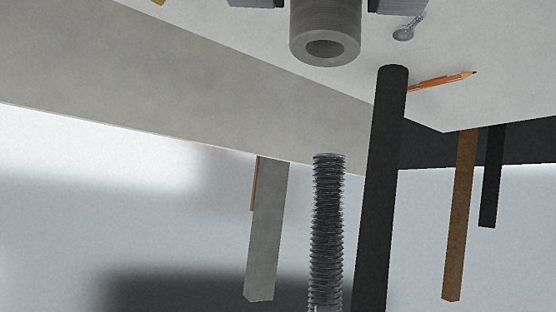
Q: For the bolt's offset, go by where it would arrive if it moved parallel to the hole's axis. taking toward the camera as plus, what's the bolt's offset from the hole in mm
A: +4 mm

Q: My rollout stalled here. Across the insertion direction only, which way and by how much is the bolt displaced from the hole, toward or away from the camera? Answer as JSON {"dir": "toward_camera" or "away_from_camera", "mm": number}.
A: {"dir": "toward_camera", "mm": 4}

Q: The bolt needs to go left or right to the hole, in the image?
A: Left
